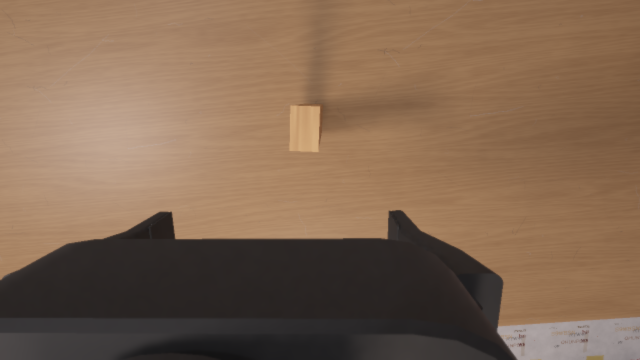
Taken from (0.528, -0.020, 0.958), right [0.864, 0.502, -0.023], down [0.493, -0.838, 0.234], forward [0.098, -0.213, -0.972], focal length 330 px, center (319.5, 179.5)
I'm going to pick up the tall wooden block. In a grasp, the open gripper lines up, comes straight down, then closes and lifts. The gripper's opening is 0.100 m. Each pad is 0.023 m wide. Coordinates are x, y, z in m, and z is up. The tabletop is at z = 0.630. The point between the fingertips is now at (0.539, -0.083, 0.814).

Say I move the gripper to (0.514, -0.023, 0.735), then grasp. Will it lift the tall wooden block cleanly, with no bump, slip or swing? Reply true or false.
true

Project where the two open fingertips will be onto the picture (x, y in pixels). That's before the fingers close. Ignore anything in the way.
(231, 96) and (384, 93)

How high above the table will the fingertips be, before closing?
0.105 m

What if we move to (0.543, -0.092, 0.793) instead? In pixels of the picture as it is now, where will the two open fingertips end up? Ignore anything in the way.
(192, 235) and (377, 234)

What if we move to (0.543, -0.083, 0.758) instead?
(218, 202) and (376, 201)

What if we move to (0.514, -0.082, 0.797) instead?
(146, 197) and (341, 195)

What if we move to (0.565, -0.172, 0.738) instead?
(202, 304) and (333, 304)
